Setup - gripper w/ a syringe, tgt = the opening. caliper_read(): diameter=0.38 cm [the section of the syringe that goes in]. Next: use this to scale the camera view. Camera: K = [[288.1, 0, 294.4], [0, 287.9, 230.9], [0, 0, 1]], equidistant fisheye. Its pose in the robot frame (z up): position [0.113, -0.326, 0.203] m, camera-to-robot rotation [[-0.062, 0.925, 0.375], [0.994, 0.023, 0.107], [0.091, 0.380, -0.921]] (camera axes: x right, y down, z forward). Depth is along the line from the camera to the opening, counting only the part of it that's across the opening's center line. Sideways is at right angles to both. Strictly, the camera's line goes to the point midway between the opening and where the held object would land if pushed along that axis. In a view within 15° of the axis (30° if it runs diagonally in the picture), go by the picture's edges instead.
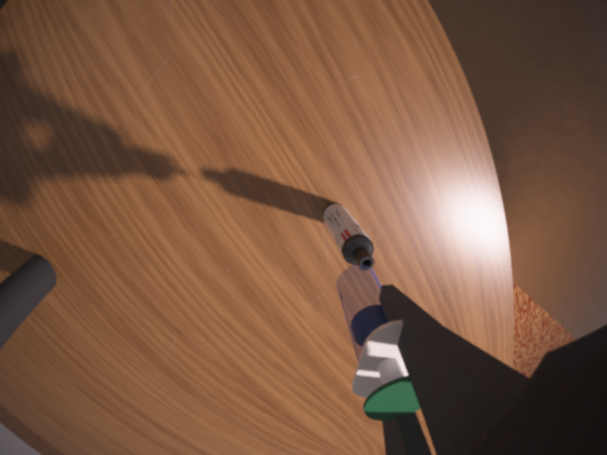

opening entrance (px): (366, 263)
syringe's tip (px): (350, 267)
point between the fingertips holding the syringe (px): (380, 316)
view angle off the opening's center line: 34.7 degrees
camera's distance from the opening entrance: 15.1 cm
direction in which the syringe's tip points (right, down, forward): [-0.04, -0.40, 0.91]
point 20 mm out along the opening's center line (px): (379, 284)
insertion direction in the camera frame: [-0.09, -0.38, 0.92]

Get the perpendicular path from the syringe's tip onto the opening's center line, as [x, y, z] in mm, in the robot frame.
[-1.1, 9.2, 0.0]

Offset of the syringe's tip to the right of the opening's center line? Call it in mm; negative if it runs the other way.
-8.2

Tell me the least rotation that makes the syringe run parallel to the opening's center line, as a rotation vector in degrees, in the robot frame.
[-3, -1, 0]

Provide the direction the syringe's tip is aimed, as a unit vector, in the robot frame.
[-0.03, 0.05, -1.00]

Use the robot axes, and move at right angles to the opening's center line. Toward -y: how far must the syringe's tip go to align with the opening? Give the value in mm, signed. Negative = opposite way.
-9.2

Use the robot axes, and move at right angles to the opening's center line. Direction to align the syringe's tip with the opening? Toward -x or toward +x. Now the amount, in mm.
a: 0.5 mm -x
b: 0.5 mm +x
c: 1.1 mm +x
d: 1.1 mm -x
d
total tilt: 3.2 degrees
